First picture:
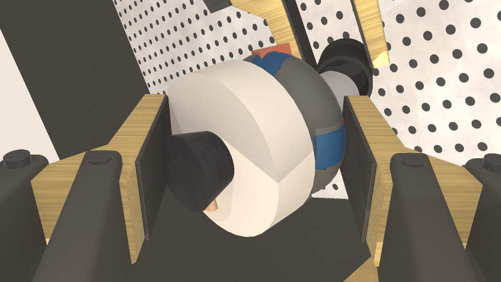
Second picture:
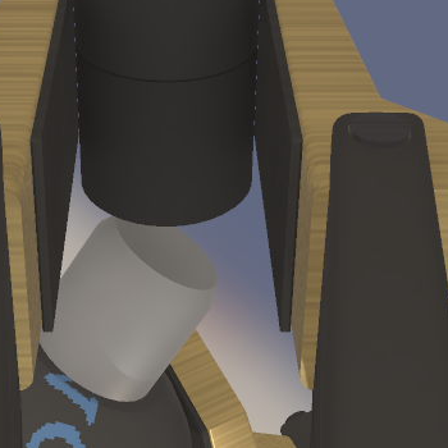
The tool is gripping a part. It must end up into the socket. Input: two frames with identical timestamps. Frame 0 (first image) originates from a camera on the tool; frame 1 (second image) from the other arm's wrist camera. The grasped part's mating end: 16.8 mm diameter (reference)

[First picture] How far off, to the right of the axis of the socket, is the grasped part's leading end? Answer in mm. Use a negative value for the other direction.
0.0
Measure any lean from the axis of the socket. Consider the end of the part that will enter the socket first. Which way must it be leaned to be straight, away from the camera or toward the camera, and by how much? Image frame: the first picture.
Away from the camera, 9°
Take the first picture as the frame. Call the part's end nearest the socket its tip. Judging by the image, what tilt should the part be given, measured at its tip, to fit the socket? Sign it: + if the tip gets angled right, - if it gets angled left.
-32°
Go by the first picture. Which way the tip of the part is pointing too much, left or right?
It points too much to the right.
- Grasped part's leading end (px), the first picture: (340, 95)
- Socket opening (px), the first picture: (341, 85)
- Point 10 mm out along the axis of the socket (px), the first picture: (340, 95)
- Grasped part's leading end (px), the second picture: (166, 248)
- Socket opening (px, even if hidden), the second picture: (166, 179)
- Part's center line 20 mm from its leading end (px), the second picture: (79, 369)
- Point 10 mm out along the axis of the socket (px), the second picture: (166, 250)
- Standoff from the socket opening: 9.7 mm
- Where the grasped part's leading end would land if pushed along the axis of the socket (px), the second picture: (166, 179)
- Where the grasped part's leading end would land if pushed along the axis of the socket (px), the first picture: (341, 85)
